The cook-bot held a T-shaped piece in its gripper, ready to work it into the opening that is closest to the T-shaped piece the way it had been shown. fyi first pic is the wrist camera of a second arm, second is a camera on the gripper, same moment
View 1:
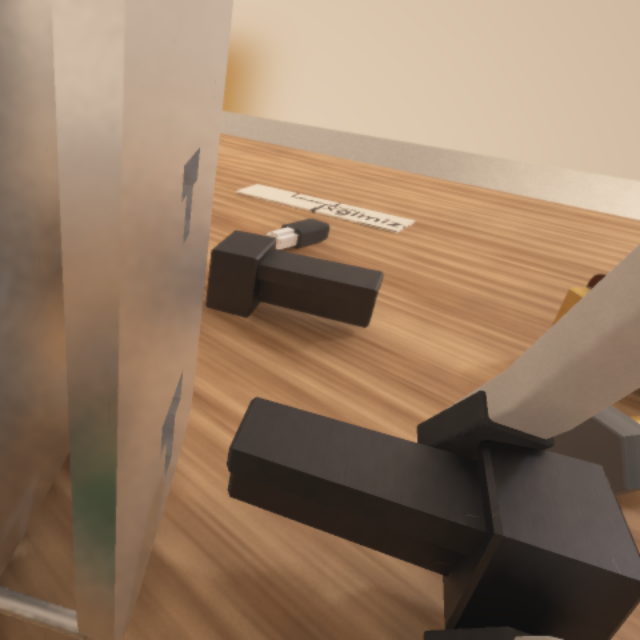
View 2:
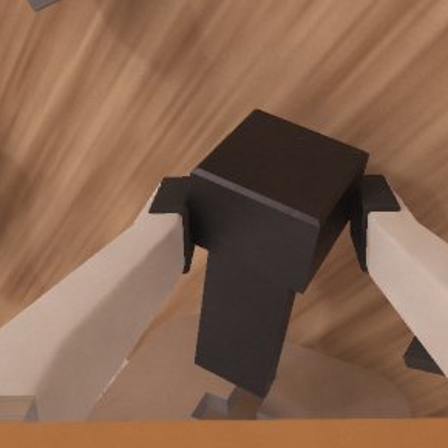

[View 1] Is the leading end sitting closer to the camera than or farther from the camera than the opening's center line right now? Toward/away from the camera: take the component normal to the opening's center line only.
farther
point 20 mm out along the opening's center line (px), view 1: (251, 451)
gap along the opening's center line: 16.4 mm

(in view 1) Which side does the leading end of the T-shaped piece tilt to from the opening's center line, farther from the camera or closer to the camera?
farther

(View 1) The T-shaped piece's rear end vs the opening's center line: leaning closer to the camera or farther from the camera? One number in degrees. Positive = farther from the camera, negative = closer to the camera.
-7
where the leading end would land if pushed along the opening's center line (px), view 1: (170, 439)
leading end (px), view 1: (235, 453)
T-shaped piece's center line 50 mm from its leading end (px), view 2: (270, 229)
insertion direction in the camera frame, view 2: [0.01, 0.81, 0.58]
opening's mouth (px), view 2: (245, 399)
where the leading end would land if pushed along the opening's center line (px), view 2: (247, 392)
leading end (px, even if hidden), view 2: (245, 355)
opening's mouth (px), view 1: (170, 434)
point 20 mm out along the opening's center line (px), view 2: (244, 354)

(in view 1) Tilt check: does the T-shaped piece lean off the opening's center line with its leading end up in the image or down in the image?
up
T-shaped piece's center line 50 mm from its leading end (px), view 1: (465, 531)
